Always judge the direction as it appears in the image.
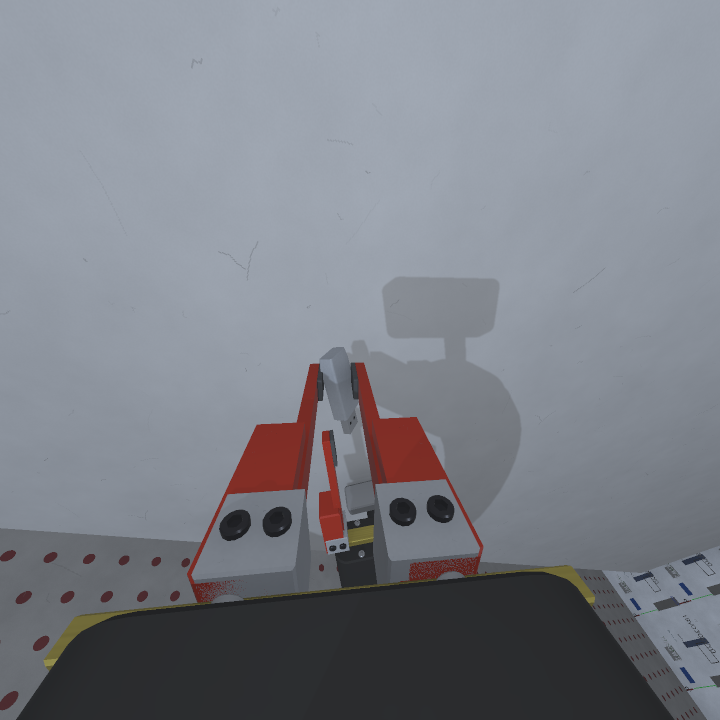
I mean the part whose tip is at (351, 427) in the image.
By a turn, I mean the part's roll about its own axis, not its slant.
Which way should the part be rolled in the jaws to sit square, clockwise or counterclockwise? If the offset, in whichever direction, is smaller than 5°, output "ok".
Counterclockwise

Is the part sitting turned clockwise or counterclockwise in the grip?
Clockwise
